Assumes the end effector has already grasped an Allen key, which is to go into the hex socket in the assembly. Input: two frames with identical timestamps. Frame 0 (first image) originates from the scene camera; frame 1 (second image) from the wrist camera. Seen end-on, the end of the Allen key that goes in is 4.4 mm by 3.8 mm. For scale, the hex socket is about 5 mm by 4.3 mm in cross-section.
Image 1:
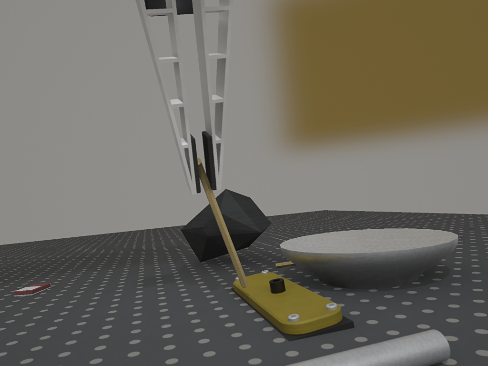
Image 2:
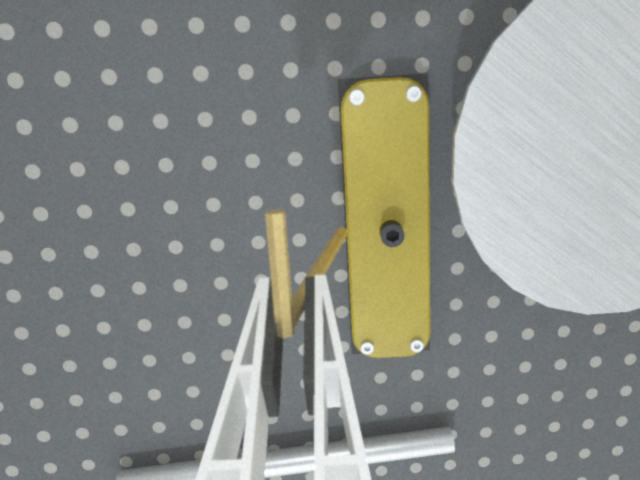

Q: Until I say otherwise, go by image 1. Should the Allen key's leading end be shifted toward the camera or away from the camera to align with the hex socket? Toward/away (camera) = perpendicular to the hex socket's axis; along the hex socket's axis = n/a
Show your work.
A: Image 1: tip at [245, 286], hex socket at [276, 280]
Image 2: tip at [341, 232], hex socket at [392, 236]
Let g be the gap along the axis, d the offset away from image 1's camera, and s the offset to the right in image 1
s ≈ -17.9 mm
In image 1 it looks -0.3 mm out along the axis: 0.97 g + 0.25 d + 0.01 s = -0.3
In image 2 it looks -7.3 mm out along the axis: 0.31 g - 0.8 d + 0.52 s = -7.3
Solving: g = 0.5 mm, d = -2.3 mm
=> away

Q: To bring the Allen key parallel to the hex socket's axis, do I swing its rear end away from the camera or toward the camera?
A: away

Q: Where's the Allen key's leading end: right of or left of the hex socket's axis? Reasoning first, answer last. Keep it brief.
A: Tip at [245, 286], hex socket at [276, 280]
Gap along the axis ≈ 0.5 mm
Pushed straight in, it lands at [245, 287]
Its miss has a component of 31.5 px left
Scale that way ≈ 1.76 px/mm
Offset = 31.5 / 1.76 = 17.9 mm
=> left

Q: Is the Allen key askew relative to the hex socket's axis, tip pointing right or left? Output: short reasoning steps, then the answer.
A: Tip at [245, 286]
50 mm back along its center line: [213, 204]
If it were straight, that would be at [229, 199]
The difference has a component of 16.2 px left
At about 1.78 px/mm, that's 16.2 / 1.78 = 9.1 mm
Its rear end leans asin(9.1 / 50) = 10° that way, so its tip points right
=> right
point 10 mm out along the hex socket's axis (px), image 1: [273, 263]
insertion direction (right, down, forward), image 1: [0.18, 0.98, -0.01]
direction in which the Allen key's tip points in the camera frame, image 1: [0.36, 0.93, 0.04]
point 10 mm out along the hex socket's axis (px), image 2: [395, 244]
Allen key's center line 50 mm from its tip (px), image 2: [310, 284]
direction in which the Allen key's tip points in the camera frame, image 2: [0.20, -0.29, 0.93]
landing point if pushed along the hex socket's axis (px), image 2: [341, 231]

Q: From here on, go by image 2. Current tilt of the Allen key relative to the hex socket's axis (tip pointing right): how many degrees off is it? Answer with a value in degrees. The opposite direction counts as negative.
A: 11

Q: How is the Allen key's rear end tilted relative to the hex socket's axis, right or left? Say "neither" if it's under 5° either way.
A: left
